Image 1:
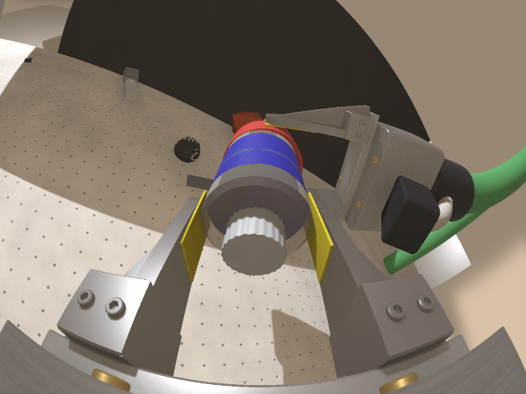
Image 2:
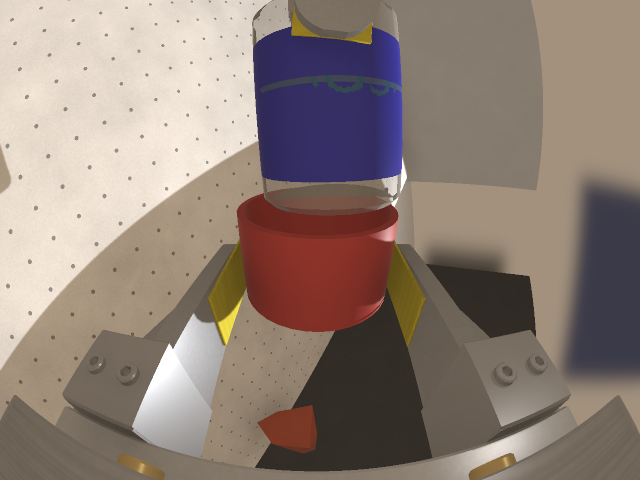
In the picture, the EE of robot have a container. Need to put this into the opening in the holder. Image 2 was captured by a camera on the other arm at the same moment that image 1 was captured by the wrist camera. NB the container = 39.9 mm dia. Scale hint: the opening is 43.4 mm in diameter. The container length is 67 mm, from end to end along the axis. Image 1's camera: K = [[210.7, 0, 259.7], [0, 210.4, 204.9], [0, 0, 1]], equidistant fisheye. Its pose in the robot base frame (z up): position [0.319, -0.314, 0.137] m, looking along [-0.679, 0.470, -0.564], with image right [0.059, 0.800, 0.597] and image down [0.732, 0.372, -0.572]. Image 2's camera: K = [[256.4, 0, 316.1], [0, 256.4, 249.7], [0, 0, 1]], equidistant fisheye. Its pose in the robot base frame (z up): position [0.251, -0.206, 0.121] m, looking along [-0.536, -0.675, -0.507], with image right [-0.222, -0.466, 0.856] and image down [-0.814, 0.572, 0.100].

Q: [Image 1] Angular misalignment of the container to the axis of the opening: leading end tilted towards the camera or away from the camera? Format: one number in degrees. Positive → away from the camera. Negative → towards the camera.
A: -4

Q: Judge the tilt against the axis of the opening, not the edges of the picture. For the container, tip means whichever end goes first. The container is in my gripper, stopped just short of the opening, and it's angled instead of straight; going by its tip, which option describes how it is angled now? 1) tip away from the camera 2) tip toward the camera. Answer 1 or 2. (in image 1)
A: 2

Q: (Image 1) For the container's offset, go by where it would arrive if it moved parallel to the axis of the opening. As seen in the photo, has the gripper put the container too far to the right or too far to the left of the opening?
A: It has put it too far to the left.

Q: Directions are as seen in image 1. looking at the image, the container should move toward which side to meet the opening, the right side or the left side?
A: the right side

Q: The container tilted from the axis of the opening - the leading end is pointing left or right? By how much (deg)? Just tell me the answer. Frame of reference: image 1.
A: Right, 1°

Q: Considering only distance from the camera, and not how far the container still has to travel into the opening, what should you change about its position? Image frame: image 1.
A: Move it farther from the camera

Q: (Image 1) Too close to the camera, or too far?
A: Too close.
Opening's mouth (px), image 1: [262, 168]
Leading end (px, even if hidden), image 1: [260, 162]
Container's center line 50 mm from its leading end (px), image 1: [256, 221]
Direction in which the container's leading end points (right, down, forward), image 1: [0.04, -0.59, 0.81]
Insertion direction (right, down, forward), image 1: [0.01, -0.54, 0.84]
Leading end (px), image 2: [332, 196]
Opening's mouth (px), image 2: [317, 205]
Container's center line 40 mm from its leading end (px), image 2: [326, 61]
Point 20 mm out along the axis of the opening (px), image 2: [319, 137]
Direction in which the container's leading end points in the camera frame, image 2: [0.05, 0.89, 0.44]
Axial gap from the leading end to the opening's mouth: 2.6 mm
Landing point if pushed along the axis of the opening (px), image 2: [331, 204]
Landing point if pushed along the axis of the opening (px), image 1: [261, 161]
